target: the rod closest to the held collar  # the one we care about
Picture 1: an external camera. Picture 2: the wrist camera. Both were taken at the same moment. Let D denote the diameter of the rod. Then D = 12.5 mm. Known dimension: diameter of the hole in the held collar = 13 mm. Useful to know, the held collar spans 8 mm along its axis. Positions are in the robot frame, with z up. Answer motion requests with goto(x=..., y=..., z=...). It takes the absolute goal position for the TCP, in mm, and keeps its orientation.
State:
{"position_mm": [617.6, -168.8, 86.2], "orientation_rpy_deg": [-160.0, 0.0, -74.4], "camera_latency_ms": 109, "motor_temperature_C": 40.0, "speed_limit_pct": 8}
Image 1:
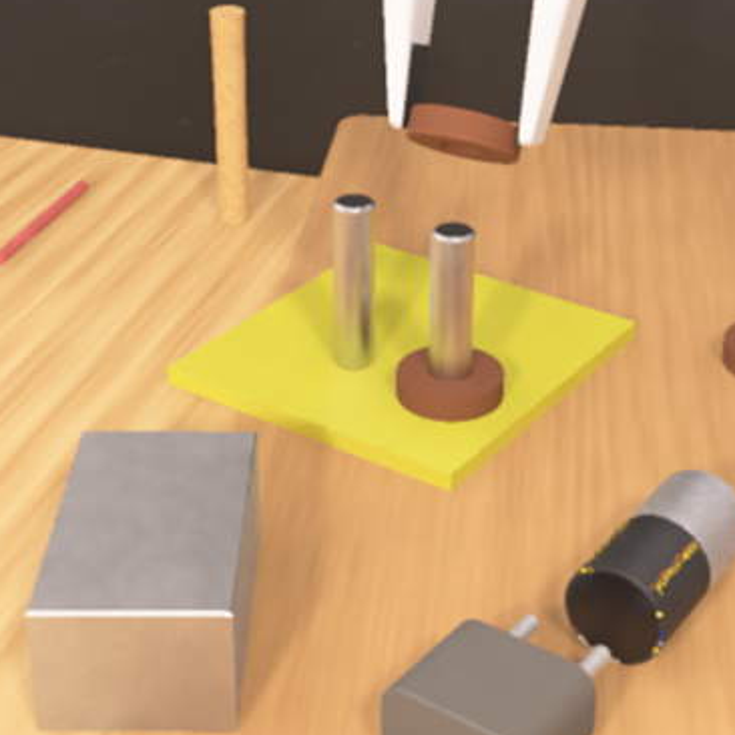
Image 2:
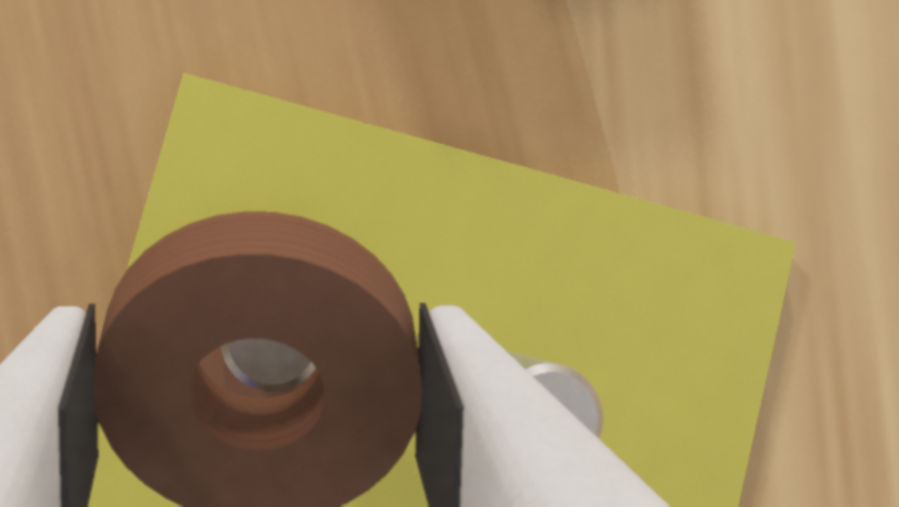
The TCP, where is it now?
[617.6, -168.8, 86.2]
